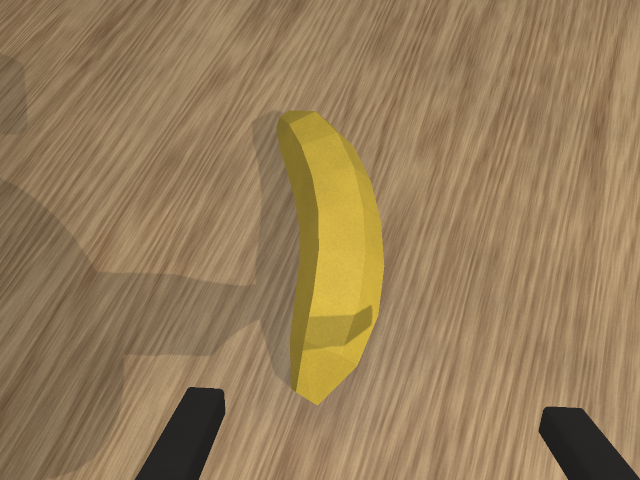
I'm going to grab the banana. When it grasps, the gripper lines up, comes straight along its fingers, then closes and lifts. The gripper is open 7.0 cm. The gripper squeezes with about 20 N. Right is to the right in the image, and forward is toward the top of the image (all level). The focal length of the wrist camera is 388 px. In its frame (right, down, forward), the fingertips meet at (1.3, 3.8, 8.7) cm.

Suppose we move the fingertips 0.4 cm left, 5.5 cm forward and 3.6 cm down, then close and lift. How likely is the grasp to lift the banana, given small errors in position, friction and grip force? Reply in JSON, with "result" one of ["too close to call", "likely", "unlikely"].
{"result": "too close to call"}

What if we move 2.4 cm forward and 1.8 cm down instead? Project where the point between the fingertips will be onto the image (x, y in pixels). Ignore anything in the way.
(368, 316)

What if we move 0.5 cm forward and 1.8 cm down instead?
(371, 388)

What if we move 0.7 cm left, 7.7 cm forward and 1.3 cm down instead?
(340, 156)

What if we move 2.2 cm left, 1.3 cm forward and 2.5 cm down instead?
(292, 360)

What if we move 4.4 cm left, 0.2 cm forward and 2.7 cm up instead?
(130, 400)

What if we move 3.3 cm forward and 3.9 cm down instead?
(361, 303)
